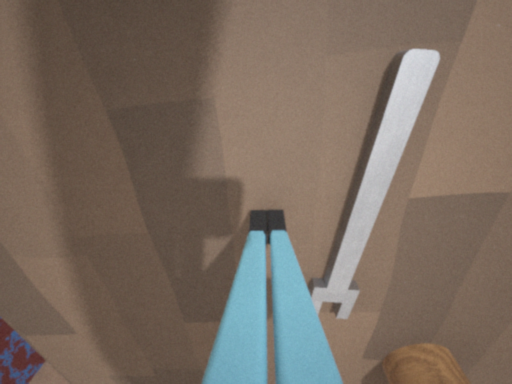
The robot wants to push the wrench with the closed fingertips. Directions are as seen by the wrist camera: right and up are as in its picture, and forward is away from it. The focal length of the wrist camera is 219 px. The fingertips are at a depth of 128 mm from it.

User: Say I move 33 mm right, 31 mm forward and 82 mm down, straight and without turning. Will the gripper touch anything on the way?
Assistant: No.
